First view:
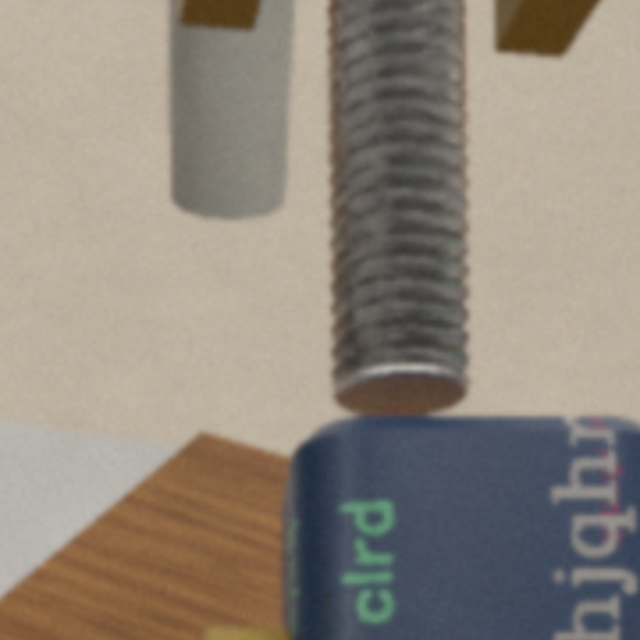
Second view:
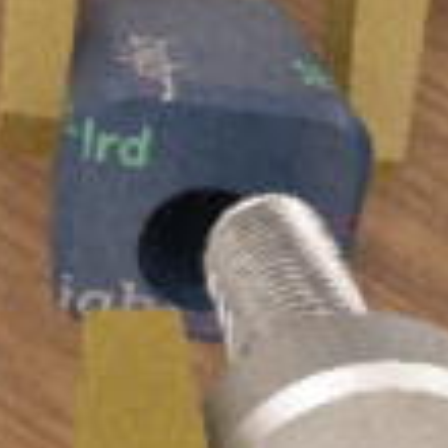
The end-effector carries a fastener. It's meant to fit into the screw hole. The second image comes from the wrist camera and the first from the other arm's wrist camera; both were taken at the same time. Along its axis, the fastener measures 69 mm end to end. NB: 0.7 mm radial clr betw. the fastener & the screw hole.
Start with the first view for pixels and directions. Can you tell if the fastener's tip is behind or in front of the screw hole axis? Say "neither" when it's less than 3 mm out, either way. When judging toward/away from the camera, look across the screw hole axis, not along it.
In front
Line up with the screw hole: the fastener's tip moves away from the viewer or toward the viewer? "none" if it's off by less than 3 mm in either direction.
Away
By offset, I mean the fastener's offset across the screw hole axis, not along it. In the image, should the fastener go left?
No
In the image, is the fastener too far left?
Yes
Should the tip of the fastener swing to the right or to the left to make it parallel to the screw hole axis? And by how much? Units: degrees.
0 deg
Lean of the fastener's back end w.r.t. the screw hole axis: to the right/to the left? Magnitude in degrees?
0 deg
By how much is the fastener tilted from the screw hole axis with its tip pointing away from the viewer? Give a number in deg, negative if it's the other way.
1
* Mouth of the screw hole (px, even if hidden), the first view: (455, 470)
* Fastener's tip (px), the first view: (400, 397)
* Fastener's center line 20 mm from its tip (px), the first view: (398, 226)
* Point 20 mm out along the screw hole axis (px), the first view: (453, 302)
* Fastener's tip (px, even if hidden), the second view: (267, 252)
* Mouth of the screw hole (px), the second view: (203, 250)
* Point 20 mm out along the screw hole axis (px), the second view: (219, 309)
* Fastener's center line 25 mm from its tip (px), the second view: (297, 330)
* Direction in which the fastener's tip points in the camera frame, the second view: [0.02, -0.45, 0.89]
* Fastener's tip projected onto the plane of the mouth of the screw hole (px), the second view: (260, 232)
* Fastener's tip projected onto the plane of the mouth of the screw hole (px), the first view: (401, 461)
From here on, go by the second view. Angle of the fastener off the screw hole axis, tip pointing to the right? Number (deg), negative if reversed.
0
